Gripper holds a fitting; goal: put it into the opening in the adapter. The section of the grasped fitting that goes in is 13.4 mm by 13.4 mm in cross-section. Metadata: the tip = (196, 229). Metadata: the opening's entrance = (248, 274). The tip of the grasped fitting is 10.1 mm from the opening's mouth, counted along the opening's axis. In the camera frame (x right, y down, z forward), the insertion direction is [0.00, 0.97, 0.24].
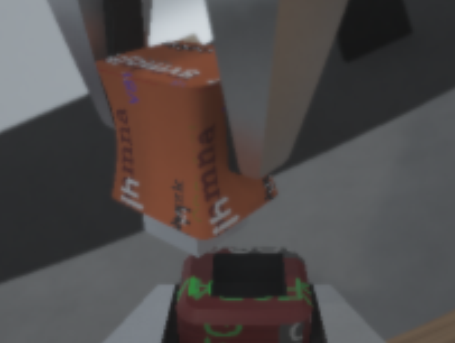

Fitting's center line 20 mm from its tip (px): (188, 130)
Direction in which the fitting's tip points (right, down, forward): [0.04, 0.97, 0.23]
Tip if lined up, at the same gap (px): (248, 231)
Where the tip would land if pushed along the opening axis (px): (199, 272)
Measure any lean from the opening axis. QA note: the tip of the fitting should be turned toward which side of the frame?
Left
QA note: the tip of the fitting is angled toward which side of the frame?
Right
